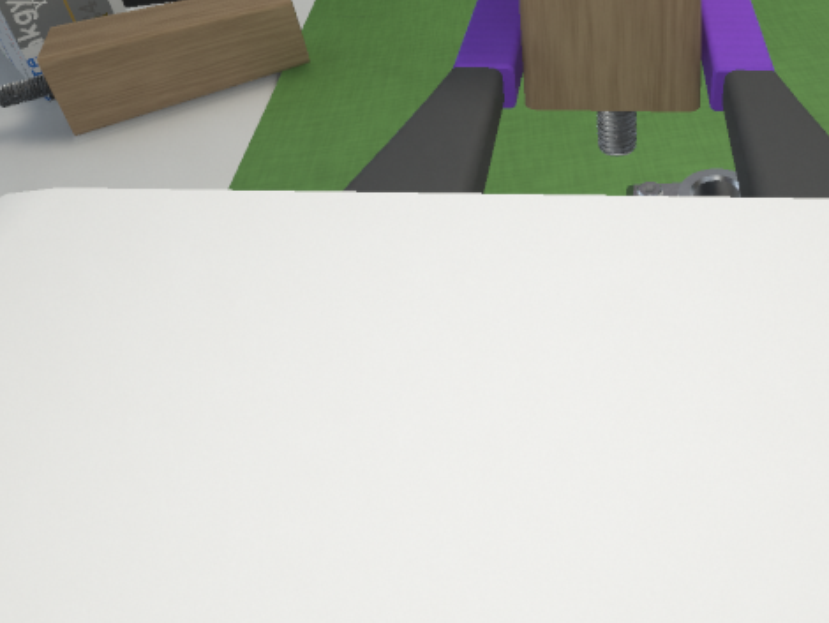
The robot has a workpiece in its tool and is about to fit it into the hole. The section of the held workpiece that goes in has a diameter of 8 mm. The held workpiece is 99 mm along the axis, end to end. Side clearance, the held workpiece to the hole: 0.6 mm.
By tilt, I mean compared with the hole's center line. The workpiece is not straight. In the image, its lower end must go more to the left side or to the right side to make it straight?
right
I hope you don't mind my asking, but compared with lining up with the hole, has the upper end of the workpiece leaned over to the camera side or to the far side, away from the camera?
Camera side
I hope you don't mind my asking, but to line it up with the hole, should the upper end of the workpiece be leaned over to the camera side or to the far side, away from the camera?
Far side
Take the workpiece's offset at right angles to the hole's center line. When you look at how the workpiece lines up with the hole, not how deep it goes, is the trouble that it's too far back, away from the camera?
Yes
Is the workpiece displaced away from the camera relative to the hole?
Yes
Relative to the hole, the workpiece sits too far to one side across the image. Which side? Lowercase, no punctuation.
left
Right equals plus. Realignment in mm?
19.3 mm
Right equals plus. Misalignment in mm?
-19.3 mm
